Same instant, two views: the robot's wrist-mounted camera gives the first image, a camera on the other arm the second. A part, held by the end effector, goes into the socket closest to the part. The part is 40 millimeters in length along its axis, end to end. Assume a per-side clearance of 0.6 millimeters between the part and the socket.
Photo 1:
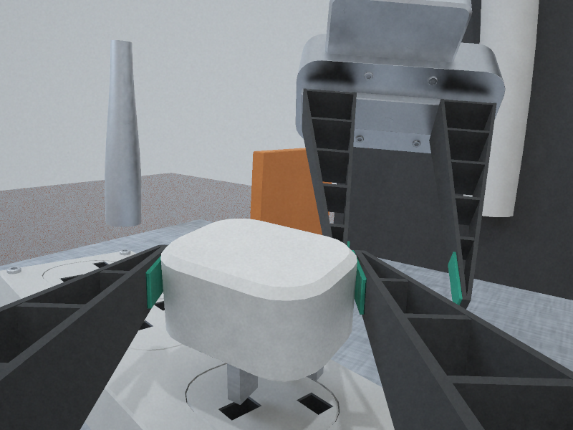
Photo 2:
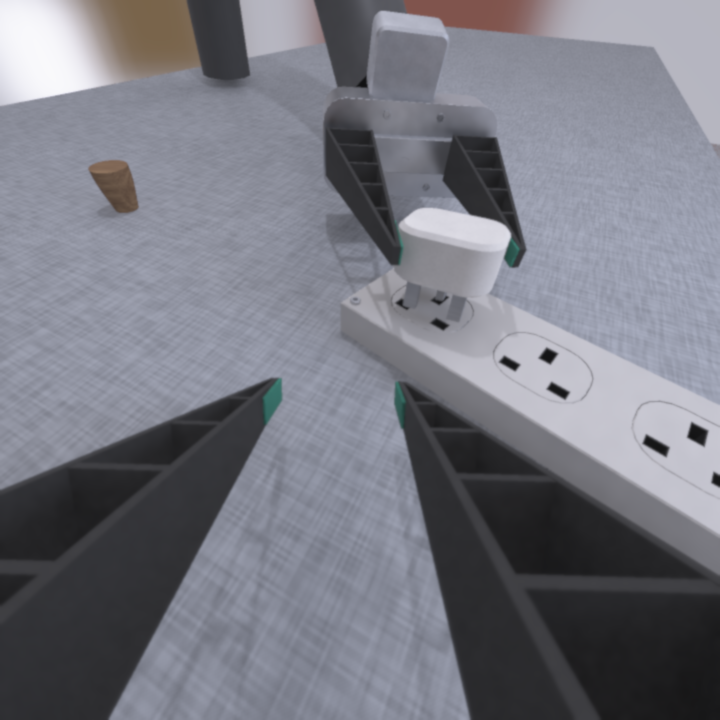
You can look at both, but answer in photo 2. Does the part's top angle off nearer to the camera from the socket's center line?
No
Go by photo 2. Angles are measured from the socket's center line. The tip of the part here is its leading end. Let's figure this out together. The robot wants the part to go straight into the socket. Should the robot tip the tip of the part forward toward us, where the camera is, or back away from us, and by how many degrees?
Back away from us, 7.4 degrees.
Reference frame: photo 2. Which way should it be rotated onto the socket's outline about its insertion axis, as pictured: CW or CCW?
CW
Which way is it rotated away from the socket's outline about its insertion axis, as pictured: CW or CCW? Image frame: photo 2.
CCW
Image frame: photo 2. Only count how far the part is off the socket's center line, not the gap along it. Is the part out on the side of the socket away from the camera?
No
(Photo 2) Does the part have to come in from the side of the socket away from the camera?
No
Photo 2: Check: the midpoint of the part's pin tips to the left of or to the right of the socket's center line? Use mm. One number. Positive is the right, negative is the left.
2.2
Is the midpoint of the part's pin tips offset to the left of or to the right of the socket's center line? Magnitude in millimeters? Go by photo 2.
2.2 mm right
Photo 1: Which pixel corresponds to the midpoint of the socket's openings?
(261, 397)
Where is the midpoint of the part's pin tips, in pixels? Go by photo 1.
(259, 379)
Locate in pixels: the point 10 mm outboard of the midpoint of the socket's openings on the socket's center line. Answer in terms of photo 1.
(263, 364)
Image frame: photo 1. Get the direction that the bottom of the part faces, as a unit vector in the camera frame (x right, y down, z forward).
[-0.02, 0.94, 0.34]
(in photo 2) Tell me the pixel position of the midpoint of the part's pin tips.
(436, 303)
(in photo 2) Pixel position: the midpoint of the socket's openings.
(431, 305)
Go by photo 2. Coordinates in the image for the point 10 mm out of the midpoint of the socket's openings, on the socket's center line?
(435, 289)
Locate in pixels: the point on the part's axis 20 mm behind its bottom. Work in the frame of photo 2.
(445, 267)
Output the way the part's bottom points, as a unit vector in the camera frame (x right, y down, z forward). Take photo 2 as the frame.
[-0.07, 0.76, 0.64]
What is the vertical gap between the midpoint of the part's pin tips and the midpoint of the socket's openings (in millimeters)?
3.5
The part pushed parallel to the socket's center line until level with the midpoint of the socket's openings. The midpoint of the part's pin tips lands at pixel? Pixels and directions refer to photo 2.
(435, 309)
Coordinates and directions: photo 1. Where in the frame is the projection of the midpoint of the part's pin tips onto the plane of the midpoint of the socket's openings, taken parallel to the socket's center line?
(258, 390)
